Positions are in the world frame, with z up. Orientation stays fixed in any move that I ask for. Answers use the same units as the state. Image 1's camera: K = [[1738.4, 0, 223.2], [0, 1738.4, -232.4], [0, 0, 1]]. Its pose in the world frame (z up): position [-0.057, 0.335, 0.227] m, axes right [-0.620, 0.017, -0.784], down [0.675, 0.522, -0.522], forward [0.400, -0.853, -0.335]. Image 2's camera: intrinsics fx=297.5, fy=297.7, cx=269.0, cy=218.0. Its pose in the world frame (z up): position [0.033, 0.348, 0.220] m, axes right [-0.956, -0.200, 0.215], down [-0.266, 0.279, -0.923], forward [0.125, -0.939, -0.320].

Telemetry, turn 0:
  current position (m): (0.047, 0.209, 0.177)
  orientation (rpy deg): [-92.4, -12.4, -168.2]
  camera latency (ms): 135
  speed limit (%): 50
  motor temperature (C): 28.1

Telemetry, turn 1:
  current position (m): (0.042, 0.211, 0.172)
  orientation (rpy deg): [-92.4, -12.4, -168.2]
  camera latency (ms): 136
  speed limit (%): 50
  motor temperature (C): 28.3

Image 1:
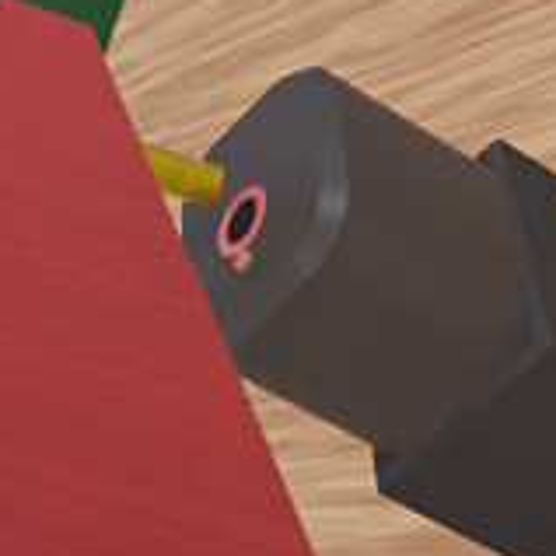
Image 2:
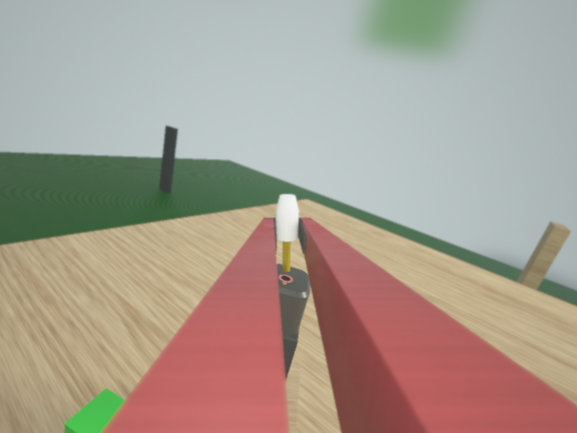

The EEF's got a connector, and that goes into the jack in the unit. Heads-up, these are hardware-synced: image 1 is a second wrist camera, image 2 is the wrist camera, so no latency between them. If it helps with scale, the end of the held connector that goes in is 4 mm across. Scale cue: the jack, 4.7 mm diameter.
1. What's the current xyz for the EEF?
(0.042, 0.211, 0.172)
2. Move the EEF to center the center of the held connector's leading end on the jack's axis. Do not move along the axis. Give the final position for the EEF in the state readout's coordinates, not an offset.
(0.041, 0.215, 0.172)
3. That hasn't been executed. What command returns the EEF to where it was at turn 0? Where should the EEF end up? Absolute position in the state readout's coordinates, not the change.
(0.047, 0.209, 0.177)
